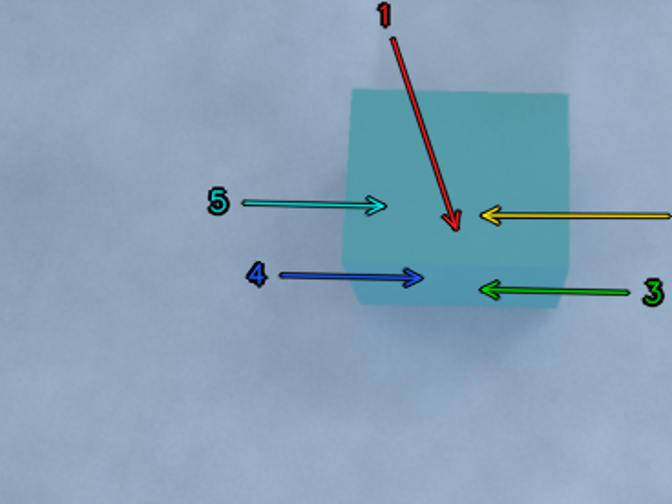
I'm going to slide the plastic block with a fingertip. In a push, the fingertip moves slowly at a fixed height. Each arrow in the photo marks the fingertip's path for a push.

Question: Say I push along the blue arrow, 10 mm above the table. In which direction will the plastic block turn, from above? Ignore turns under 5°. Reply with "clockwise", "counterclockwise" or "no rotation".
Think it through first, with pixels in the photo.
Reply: The push goes from [281, 275] to [420, 278].
In the photo, it goes mostly right.
The center of mass is at [459, 204]. Projected to the push's height, it's at [459, 214].
The push's line passes below the center of mass.
Pushing right, below the center of mass, turns it counterclockwise.
Answer: counterclockwise
